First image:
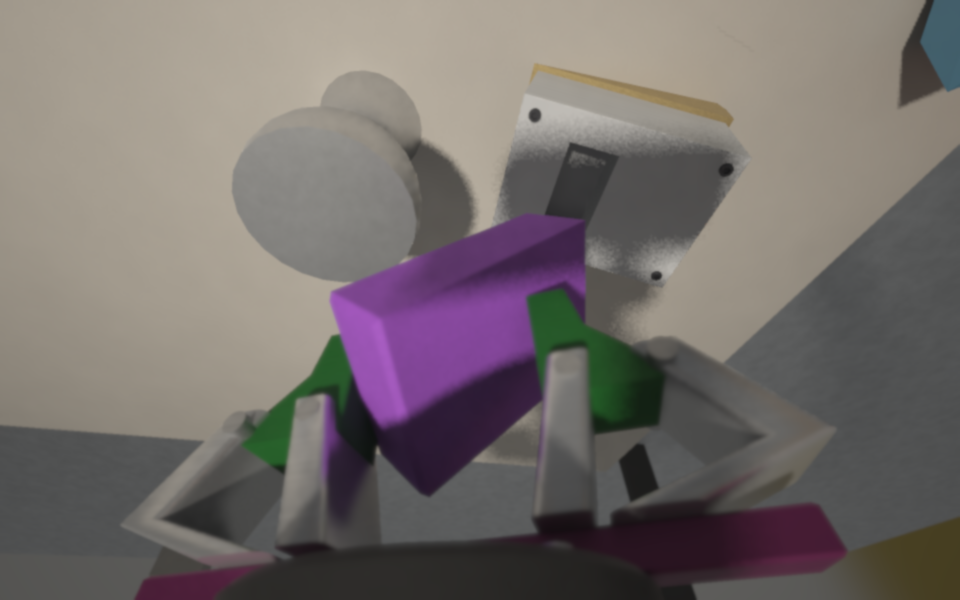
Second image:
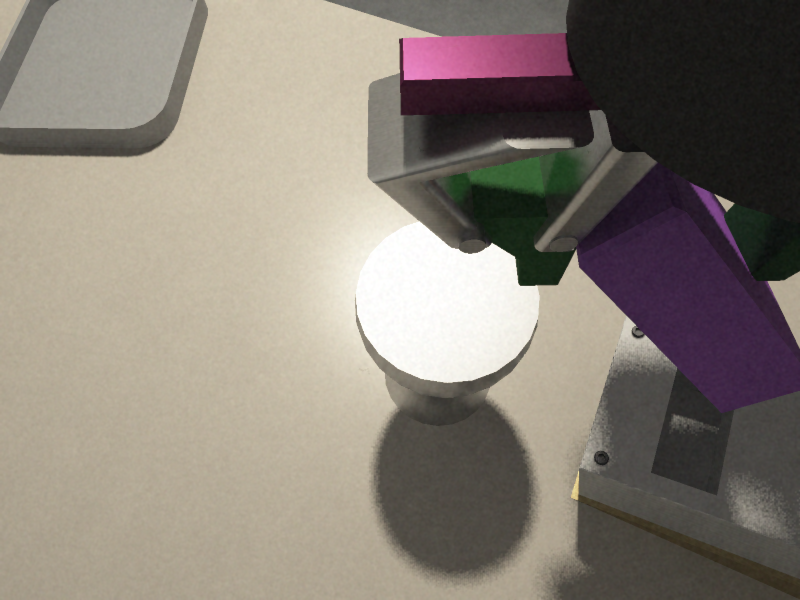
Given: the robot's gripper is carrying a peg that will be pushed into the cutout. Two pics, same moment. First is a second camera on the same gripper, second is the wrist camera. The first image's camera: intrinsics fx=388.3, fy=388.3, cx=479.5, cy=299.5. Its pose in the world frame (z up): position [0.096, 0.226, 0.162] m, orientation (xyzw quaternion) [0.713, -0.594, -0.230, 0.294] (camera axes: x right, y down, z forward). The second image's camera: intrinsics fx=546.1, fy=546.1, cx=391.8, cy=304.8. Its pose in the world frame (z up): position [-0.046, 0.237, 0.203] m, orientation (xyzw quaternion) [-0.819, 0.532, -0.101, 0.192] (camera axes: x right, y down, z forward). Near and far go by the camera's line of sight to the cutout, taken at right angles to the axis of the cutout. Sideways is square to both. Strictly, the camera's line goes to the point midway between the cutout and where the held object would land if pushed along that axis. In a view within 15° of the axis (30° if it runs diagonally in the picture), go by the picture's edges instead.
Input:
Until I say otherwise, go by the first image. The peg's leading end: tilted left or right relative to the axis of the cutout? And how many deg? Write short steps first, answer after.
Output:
Leading end at (559,288)
50 mm back along its center line: (410,380)
If it were straight, that would be at (537,458)
The difference has a component of 137.5 px left
At about 5.15 px/mm, that's 137.5 / 5.15 = 26.7 mm
Its rear end leans asin(26.7 / 50) = 32° that way, so its leading end points right
Answer: 32° right
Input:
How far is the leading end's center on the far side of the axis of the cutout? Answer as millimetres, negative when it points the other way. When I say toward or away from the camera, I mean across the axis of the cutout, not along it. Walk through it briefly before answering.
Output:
The first image: leading end at (559,288), cutout at (574,200)
The second image: leading end at (739,326), cutout at (697,421)
Let g be the gap along the axis, d the offset away from the first image's camera, and s the offset to the right in the first image
s ≈ -1.1 mm
In the first image it looks 23.6 mm out along the axis: 0.44 g + 0.9 d + 0.01 s = 23.6
In the second image it looks 23.9 mm out along the axis: 0.37 g - 0.83 d + 0.42 s = 23.9
Solving: g = 59.5 mm, d = -2.8 mm
Answer: -2.8
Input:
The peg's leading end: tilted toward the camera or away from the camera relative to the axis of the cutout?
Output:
away
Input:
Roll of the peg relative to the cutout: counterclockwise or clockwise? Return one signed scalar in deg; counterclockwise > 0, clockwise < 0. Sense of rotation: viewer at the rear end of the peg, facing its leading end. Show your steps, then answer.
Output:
Across its leading end, its midline runs from (557,219) to (561,346)
Matched to the cutout, that would run from (585,230) to (539,333)
So it's rolled about 25° counterclockwise
Answer: 25
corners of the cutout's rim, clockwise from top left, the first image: (569,141), (619,156), (577,249), (536,237)
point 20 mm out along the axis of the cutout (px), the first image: (571,225)
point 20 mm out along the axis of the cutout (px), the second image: (710,399)
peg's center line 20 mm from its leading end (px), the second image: (700,278)
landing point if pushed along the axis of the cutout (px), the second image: (693,413)
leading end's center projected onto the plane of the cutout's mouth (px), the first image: (572,194)
